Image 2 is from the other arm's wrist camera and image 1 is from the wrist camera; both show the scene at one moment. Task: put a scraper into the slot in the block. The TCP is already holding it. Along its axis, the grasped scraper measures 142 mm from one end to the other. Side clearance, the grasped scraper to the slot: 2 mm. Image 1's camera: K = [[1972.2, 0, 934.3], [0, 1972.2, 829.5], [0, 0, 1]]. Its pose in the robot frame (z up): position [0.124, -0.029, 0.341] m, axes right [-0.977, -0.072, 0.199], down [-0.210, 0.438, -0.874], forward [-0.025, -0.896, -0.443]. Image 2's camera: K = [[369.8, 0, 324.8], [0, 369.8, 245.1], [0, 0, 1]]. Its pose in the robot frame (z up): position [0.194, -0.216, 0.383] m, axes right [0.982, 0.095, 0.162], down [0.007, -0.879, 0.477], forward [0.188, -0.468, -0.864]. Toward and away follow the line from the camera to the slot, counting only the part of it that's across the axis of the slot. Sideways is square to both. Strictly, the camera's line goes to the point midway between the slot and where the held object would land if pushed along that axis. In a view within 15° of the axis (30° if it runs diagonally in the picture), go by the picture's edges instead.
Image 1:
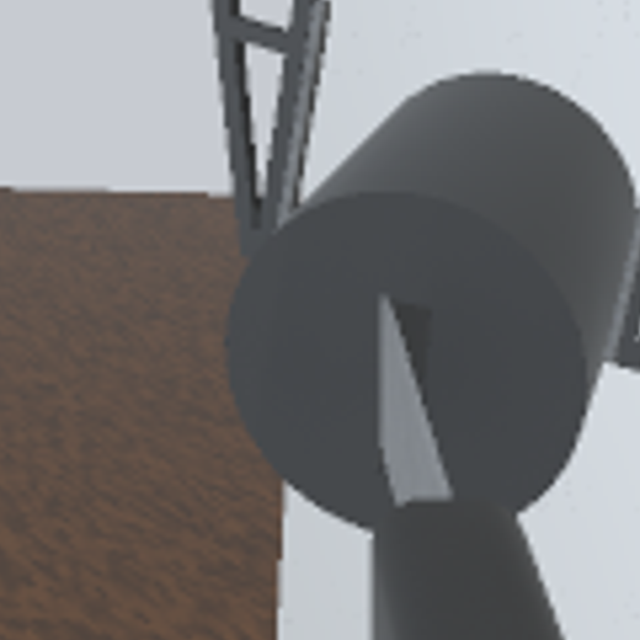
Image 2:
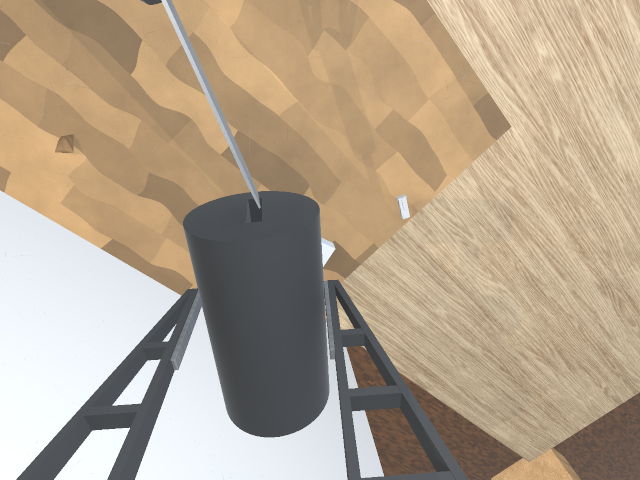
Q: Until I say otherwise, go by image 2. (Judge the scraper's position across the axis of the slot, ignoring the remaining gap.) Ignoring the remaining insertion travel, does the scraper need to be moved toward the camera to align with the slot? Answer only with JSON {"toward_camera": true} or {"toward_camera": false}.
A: {"toward_camera": false}
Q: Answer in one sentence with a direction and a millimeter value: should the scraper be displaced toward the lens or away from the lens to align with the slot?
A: It should be displaced 4.5 mm away from the lens.
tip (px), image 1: [382, 365]
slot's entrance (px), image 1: [403, 391]
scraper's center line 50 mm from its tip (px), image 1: [435, 551]
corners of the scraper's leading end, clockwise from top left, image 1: [380, 294], [385, 294], [384, 433], [380, 433]
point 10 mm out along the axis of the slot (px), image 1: [387, 418]
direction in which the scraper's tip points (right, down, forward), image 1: [-0.32, -0.55, 0.77]
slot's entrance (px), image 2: [254, 209]
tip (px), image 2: [258, 200]
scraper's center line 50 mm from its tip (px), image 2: [178, 26]
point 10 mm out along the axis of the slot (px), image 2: [250, 180]
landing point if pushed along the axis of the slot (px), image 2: [260, 213]
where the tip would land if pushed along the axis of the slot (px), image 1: [389, 353]
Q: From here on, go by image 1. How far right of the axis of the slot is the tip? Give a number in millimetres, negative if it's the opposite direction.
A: -3.6
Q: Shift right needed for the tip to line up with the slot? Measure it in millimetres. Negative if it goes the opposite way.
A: 3.6
